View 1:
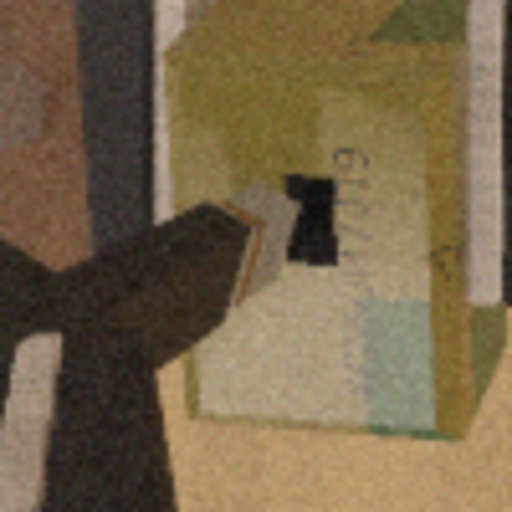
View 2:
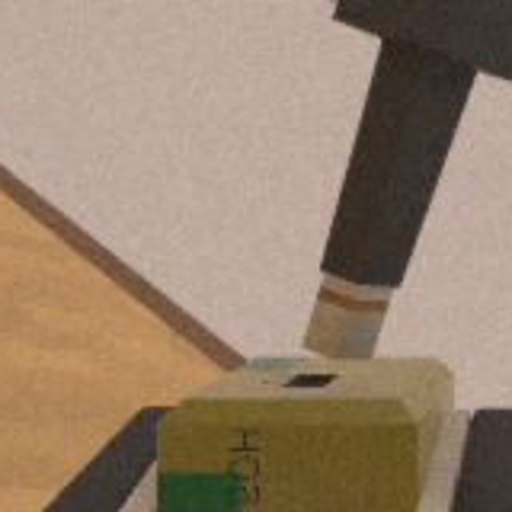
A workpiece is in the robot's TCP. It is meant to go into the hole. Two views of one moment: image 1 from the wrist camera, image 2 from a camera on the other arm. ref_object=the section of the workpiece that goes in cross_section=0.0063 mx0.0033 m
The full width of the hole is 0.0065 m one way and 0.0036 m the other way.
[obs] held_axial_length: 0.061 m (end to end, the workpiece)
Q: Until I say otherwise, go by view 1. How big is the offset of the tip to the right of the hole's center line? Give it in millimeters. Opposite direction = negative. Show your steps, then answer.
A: Tip at [270, 229], hole at [310, 220]
Gap along the axis ≈ 2.3 mm
Pushed straight in, it lands at [279, 217]
Its miss has a component of 31.4 px to the left
Scale that way ≈ 14.26 px/mm
Offset = 31.4 / 14.26 = 2.2 mm
Final answer: -2.2
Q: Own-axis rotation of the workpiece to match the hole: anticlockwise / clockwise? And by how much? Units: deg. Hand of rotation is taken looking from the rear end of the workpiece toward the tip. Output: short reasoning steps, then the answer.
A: Across its tip, its midline runs from [250, 217] to [290, 241]
Matched to the hole, that would run from [249, 225] to [291, 233]
So it's rolled about 21° clockwise
Final answer: 21° anticlockwise
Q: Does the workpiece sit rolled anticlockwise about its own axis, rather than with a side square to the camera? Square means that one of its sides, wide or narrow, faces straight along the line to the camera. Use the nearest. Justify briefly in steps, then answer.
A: Across its tip, its midline runs from [250, 217] to [290, 241]
Square to the camera, that would run from [257, 208] to [283, 250]
So it's rolled about 35° anticlockwise
Final answer: Yes
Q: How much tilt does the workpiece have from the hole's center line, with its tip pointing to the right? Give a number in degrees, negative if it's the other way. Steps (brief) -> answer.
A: Tip at [270, 229]
20 mm back along its center line: [91, 337]
If it were straight, that would be at [181, 347]
The difference has a component of 96.3 px to the left
At about 15.81 px/mm, that's 96.3 / 15.81 = 6.1 mm
Its rear end leans asin(6.1 / 20) = 18° that way, so its tip points to the right
Final answer: 18
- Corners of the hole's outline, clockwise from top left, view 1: [282, 174], [333, 176], [338, 266], [287, 263]
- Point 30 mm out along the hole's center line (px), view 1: [178, 405]
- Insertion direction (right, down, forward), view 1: [0.29, -0.27, 0.92]
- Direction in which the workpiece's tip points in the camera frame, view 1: [0.57, -0.26, 0.78]
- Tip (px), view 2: [336, 354]
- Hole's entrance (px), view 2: [310, 380]
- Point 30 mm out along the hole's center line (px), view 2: [308, 22]
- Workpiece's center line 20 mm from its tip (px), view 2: [408, 126]
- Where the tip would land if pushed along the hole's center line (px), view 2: [336, 380]
